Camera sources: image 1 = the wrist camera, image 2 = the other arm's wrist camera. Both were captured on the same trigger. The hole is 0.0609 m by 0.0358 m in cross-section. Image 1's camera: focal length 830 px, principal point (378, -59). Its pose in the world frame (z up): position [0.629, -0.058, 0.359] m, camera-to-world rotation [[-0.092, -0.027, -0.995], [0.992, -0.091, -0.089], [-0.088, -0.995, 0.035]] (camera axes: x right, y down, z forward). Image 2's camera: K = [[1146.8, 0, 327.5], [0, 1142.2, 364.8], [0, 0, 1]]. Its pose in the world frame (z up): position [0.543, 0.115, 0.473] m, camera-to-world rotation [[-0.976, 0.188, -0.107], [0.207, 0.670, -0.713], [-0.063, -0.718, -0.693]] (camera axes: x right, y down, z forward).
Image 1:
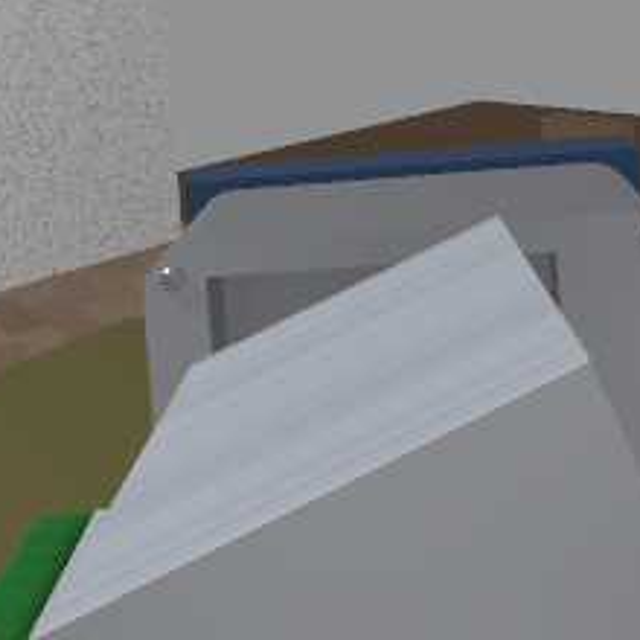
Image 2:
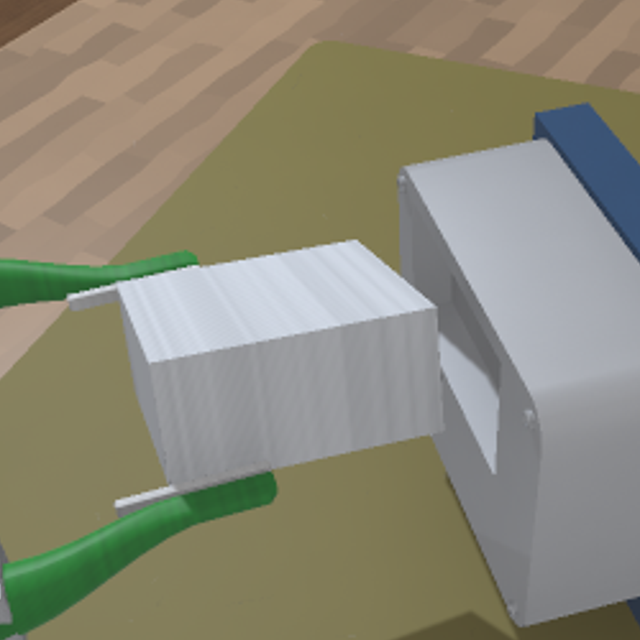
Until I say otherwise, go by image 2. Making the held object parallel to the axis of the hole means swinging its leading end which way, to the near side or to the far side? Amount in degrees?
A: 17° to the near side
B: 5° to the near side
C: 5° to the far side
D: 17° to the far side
B
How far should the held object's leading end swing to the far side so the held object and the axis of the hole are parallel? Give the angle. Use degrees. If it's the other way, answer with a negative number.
-5
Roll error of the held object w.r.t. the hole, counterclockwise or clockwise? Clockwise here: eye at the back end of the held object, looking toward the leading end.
counterclockwise
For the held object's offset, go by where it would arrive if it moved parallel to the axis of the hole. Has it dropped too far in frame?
No
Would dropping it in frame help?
Yes
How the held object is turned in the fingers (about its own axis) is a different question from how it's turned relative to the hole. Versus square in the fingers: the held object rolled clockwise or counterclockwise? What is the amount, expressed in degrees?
counterclockwise, 25°
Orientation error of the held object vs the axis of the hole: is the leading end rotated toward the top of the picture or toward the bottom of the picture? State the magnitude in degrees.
down, 1°
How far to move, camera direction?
4 mm away from the camera.
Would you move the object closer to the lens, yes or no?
No
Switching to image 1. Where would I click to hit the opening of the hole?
(388, 369)
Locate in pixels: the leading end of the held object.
(384, 374)
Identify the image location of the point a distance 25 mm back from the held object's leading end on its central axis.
(385, 454)
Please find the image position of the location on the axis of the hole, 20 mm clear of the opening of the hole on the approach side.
(383, 434)
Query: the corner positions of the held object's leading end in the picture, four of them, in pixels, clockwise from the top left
(191, 364), (497, 214), (578, 384), (266, 541)
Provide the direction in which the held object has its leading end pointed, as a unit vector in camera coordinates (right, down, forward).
[0.00, 0.11, 0.99]
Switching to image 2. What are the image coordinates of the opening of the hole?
(451, 332)
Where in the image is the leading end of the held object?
(397, 328)
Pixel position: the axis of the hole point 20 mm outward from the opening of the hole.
(369, 351)
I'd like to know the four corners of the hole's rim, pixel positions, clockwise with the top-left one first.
(411, 198), (501, 363), (494, 476), (413, 309)
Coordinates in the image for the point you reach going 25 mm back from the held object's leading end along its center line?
(292, 349)
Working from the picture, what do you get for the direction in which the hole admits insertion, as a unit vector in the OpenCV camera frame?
[0.97, -0.22, 0.14]
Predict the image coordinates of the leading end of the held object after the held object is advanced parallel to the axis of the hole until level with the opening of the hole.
(452, 316)
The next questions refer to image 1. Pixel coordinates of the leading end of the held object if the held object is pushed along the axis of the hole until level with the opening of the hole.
(387, 337)
